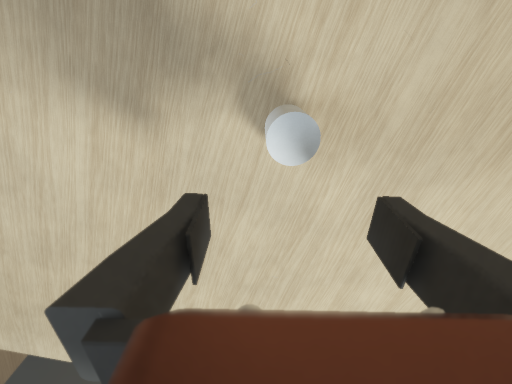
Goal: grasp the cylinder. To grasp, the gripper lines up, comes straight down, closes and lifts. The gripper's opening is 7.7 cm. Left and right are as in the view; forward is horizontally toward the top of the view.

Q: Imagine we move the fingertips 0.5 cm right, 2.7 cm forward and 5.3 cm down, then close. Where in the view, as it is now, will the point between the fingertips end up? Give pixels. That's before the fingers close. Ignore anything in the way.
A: [291, 134]

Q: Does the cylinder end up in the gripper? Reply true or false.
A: true
